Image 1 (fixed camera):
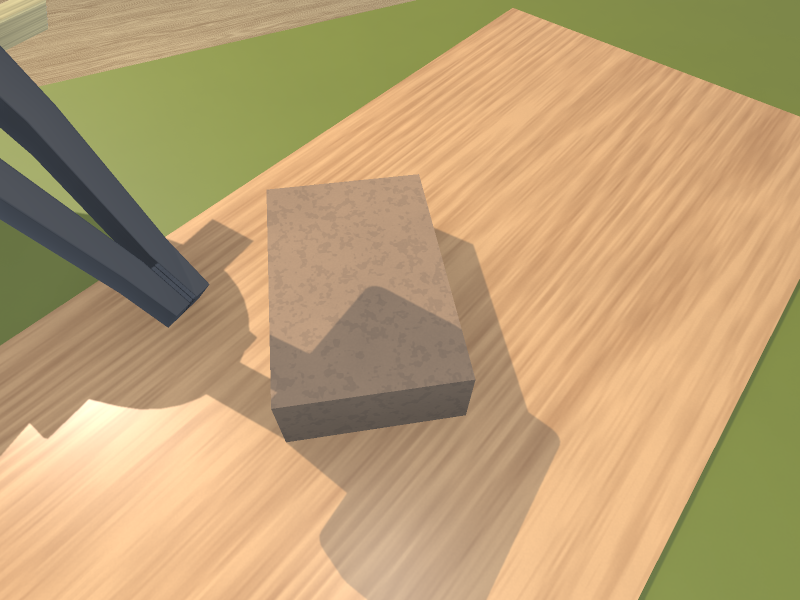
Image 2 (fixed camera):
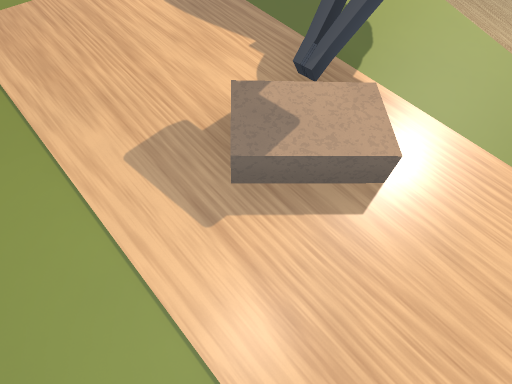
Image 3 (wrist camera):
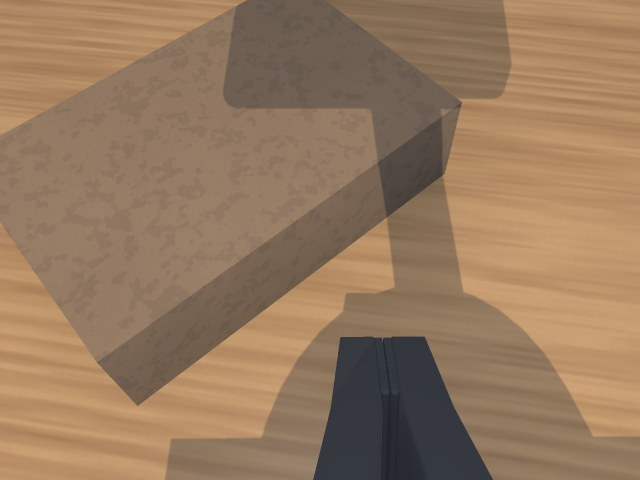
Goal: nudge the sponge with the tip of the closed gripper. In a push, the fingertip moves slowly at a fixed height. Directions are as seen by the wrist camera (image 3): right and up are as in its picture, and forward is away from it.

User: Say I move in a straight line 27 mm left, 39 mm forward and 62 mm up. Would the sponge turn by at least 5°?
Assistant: Yes.

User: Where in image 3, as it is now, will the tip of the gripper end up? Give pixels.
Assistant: [271, 128]

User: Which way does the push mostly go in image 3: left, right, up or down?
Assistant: up

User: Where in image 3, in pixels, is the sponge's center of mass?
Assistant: [223, 167]

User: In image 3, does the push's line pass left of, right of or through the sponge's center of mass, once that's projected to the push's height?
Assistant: Right of it
